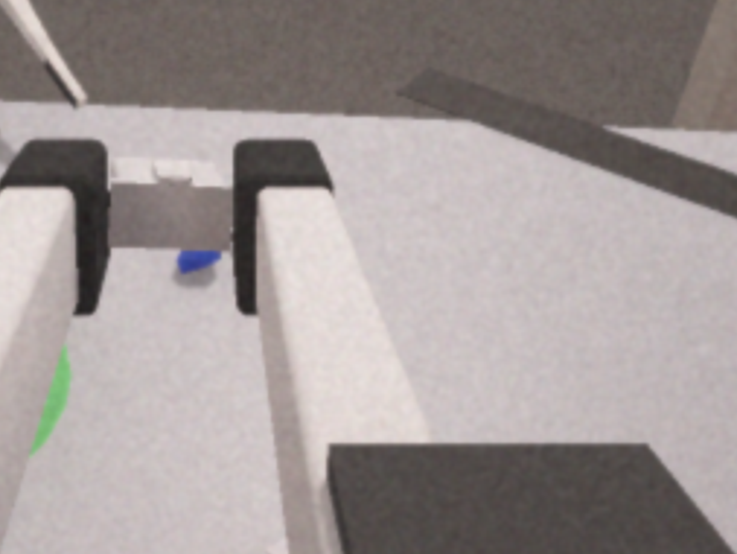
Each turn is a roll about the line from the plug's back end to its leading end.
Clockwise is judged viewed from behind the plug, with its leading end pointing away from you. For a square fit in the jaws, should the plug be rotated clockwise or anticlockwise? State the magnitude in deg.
5.2° anticlockwise
